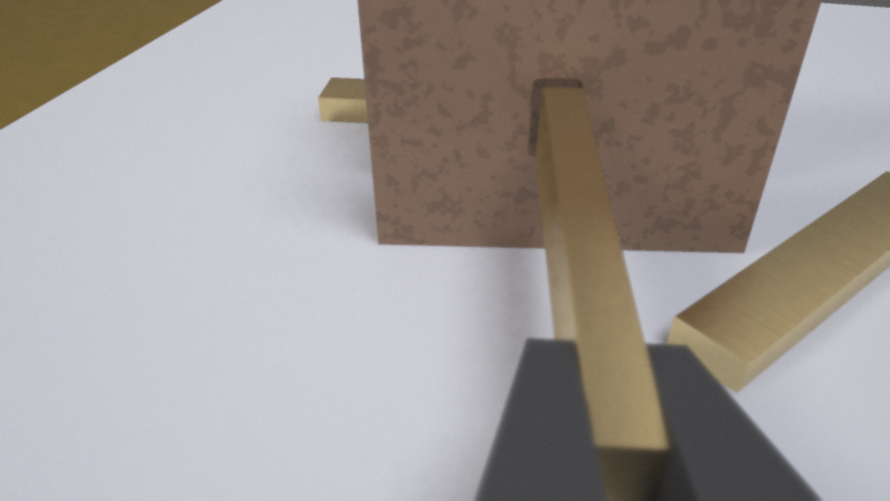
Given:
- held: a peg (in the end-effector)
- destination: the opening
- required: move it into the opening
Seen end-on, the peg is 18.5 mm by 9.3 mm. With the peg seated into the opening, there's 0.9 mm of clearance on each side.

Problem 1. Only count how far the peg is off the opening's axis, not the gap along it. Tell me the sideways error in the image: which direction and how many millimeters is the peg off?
Right, 0.8 mm
